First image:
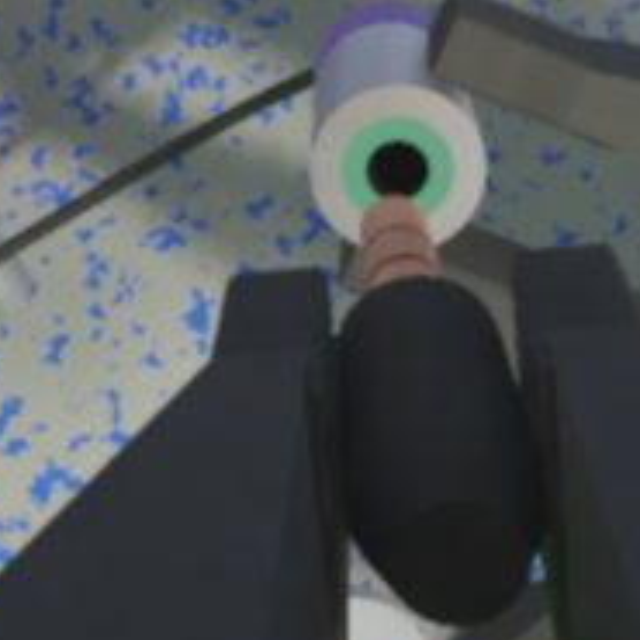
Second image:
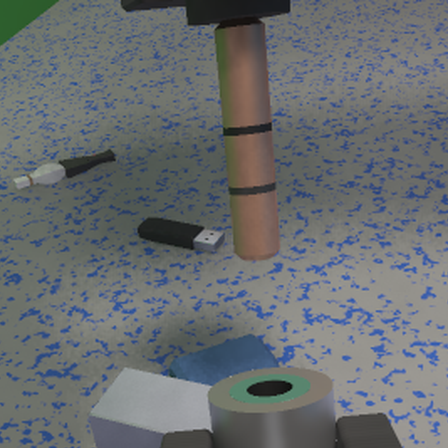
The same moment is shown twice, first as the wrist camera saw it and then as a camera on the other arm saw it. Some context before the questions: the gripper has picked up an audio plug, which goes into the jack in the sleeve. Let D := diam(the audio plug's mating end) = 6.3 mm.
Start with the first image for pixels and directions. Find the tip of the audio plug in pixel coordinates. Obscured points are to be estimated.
(392, 225)

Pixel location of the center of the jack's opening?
(397, 170)

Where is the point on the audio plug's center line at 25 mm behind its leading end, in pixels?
(413, 329)

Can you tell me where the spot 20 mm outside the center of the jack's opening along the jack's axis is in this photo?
(405, 234)

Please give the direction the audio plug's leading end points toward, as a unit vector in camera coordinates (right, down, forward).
[0.02, -0.30, 0.95]

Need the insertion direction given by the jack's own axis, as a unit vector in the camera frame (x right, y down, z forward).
[0.05, -0.31, 0.95]

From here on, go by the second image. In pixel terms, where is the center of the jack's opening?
(269, 388)

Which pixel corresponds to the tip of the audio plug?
(257, 257)

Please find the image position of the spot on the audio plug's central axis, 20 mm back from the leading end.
(245, 104)

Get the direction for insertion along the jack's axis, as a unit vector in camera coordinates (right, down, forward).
[0.13, 0.93, 0.36]

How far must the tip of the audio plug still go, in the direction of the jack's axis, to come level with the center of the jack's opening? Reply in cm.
1.90 cm

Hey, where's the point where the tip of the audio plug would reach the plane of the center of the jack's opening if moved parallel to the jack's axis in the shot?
(269, 385)

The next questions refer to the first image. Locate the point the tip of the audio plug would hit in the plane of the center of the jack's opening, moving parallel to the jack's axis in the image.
(386, 165)

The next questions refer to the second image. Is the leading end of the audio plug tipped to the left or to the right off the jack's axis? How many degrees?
1° left

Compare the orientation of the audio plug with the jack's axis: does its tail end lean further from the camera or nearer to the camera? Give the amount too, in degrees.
2° nearer

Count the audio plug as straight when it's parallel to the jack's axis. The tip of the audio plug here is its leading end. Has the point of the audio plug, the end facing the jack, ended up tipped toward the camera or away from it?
Away from it

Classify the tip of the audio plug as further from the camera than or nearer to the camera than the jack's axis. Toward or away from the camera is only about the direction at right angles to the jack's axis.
Further
